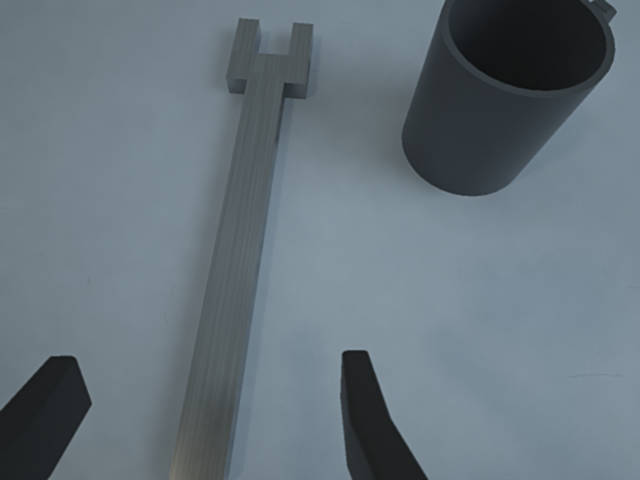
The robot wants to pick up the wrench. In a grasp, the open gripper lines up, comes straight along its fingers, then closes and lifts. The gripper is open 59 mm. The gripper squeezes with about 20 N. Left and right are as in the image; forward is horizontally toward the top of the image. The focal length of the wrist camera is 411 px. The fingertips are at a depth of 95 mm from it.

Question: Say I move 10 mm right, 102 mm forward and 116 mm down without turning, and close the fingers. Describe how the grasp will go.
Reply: A finger hits the wrench on the way in.
